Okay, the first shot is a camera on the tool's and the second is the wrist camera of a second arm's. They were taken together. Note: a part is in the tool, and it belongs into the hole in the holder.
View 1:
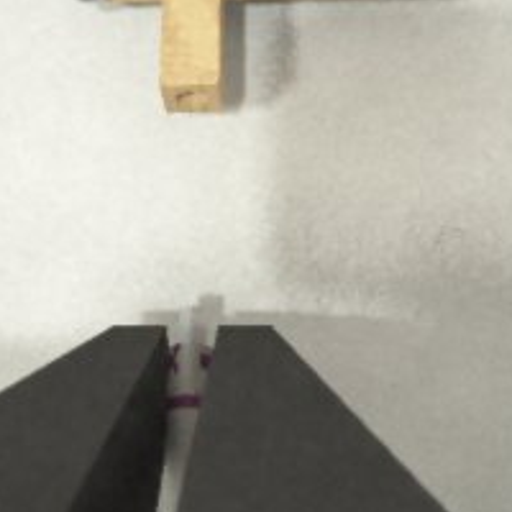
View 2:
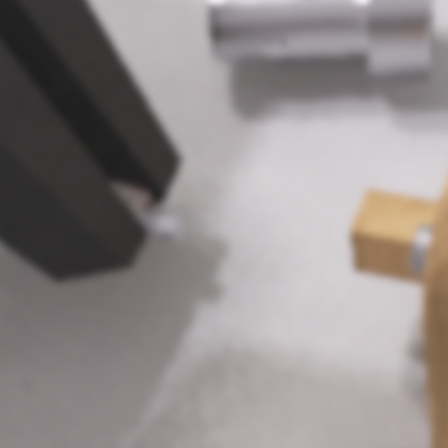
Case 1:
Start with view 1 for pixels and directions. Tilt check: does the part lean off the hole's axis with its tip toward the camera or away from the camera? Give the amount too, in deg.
0°

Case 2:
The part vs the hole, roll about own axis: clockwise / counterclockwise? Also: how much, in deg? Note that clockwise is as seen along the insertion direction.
Hard to tell from this view: probably between 23° clockwise and 14° counterclockwise. I'd look again from closer, or from another side.

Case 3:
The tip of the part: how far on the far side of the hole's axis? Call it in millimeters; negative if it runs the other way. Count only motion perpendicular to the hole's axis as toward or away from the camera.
+6.7

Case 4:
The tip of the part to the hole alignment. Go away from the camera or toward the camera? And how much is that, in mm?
Toward, 6.7 mm
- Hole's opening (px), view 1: x=191, y=99
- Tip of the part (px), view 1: x=194, y=309
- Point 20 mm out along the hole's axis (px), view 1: x=188, y=245
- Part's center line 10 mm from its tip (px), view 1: x=192, y=386
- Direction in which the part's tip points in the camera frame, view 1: [0.00, -0.94, 0.33]
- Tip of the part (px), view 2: x=180, y=229
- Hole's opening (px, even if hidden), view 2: x=360, y=229
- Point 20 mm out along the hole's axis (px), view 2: x=216, y=202
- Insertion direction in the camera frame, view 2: [0.97, 0.19, -0.12]
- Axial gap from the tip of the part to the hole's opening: 26.3 mm
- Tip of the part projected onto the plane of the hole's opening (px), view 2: x=363, y=265
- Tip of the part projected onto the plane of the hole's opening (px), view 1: x=197, y=121
